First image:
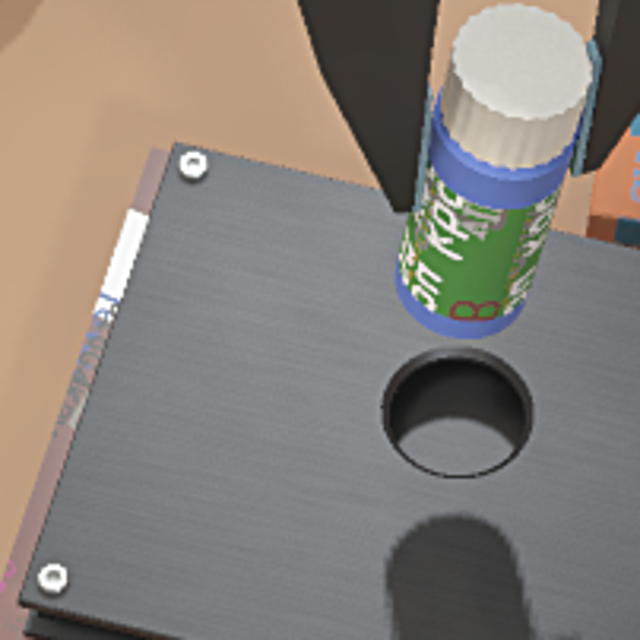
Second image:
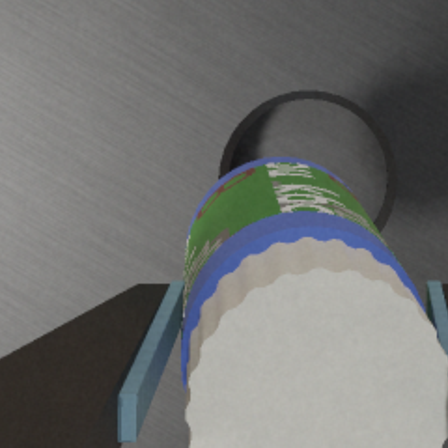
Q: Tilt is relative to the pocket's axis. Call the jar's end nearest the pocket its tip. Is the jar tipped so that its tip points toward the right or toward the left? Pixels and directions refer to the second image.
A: Its tip points toward the left.

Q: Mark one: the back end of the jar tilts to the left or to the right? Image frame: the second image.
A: right

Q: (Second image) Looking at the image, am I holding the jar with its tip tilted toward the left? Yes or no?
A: Yes

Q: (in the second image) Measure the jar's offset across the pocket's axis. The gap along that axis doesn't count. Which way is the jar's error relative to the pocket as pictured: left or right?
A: Left

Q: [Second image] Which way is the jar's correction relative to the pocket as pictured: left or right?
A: Right

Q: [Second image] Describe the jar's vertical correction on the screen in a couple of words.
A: Move it up
